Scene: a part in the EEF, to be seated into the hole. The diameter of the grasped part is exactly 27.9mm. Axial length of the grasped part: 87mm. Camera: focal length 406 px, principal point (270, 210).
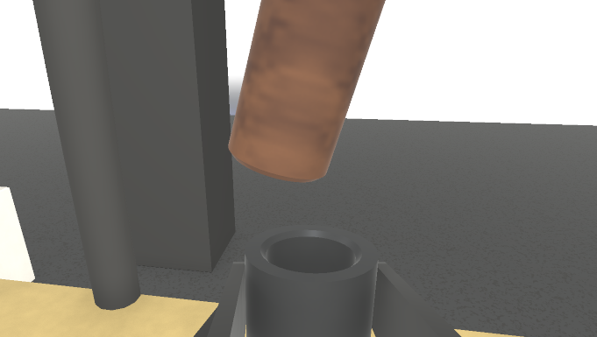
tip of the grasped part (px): (276, 163)
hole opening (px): (310, 249)
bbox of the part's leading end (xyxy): [232, 146, 319, 182]
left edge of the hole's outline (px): (266, 247)
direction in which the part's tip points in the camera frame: [-0.25, 0.88, 0.41]
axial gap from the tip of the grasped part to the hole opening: 32.0 mm
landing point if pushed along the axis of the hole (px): (275, 266)

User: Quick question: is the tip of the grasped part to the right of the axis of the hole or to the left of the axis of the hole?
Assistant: left

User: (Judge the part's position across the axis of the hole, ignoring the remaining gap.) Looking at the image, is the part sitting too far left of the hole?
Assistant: Yes

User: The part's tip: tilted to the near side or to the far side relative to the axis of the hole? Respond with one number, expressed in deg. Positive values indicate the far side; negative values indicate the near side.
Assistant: 4

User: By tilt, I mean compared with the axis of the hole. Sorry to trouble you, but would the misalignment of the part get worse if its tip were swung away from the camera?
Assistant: Yes

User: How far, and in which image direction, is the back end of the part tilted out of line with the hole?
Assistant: 15° to the right

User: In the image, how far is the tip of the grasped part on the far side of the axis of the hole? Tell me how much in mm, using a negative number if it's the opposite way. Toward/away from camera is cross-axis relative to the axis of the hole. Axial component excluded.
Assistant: -13.2
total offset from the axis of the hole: 17.1 mm
